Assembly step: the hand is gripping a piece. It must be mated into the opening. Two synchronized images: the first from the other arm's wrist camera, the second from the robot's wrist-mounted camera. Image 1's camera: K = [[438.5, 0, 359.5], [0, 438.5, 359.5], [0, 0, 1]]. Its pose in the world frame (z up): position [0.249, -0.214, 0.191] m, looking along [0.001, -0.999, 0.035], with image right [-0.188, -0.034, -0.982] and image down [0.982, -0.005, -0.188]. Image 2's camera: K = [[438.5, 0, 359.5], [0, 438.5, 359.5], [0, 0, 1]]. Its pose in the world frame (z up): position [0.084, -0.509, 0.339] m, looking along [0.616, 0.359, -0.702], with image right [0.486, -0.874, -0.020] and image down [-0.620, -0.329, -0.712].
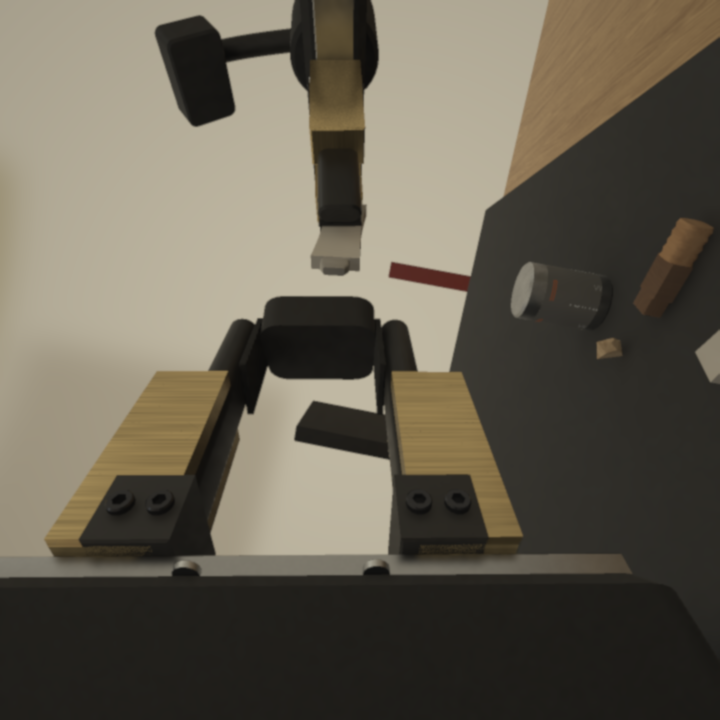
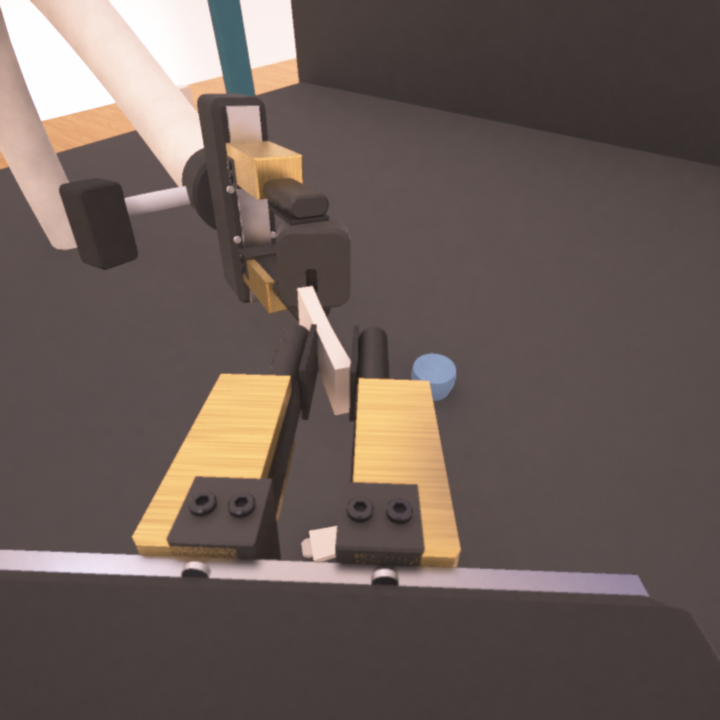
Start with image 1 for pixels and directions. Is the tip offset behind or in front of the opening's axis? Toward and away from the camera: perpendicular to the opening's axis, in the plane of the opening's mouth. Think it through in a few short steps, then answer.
Image 1: tip at (333, 271), opening at (333, 320)
Image 2: tip at (302, 301), opening at (311, 281)
Let g be the gap along the axis, d the offset away from image 1's camera, and s the offset to the right in image 1
s ≈ -0.7 mm
In image 1 it looks 21.2 mm out along the axis: 0.77 g - 0.63 d = 21.2
In image 2 it looks -4.3 mm across the axis (right is positive): 1.0 d + 0.09 s = -4.3
Solving: g = 24.1 mm, d = -4.2 mm
So: in front

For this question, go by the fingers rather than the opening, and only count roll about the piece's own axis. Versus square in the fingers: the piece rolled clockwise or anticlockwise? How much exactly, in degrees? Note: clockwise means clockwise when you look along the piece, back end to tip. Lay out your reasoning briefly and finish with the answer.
Across its tip, its midline runs from (322, 271) to (344, 272)
Square in the fingers, that would run from (322, 270) to (344, 272)
So it's rolled about 1° clockwise
So: 1 degree clockwise

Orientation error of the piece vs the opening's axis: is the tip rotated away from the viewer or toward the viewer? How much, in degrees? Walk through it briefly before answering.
Tip at (333, 271)
30 mm back along its center line: (340, 239)
If it were straight, that would be at (335, 226)
The difference has a component of 11.7 px away from the viewer
At about 1.68 px/mm, that's 11.7 / 1.68 = 7.0 mm
Its back end leans asin(7.0 / 30) = 13° that way, so its tip points toward the viewer
So: 13 degrees toward

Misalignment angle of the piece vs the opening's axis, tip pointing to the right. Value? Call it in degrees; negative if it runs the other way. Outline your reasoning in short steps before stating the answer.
Tip at (333, 271)
30 mm back along its center line: (340, 239)
If it were straight, that would be at (335, 226)
The difference has a component of 5.5 px to the right
At about 2.1 px/mm, that's 5.5 / 2.1 = 2.6 mm
Its back end leans asin(2.6 / 30) = 5° that way, so its tip points to the left
So: -5
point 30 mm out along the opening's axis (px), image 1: (335, 269)
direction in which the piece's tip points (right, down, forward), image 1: [-0.06, 0.67, -0.74]
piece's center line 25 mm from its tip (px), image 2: (315, 330)
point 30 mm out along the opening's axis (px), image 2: (311, 307)
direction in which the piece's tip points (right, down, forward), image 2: [-0.32, -0.59, 0.74]
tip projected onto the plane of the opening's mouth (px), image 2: (303, 280)
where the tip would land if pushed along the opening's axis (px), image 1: (332, 314)
